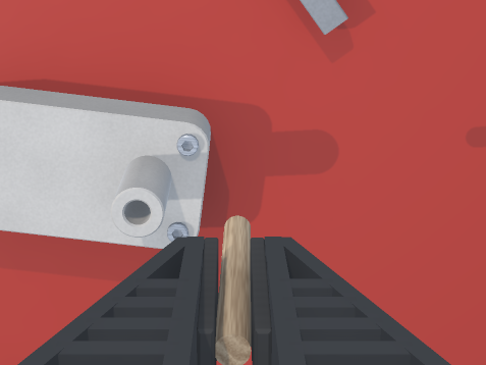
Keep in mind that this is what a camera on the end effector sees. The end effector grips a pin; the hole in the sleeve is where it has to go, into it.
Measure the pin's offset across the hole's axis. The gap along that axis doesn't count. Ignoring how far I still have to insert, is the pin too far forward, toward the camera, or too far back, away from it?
It's too far forward.

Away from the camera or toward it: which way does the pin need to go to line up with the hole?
away

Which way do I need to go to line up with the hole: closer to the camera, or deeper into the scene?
Deeper into the scene.

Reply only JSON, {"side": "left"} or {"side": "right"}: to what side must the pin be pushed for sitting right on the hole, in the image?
{"side": "left"}

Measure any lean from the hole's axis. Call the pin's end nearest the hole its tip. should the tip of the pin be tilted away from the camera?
no

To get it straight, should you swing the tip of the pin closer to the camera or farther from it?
closer

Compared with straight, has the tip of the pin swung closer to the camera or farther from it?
farther
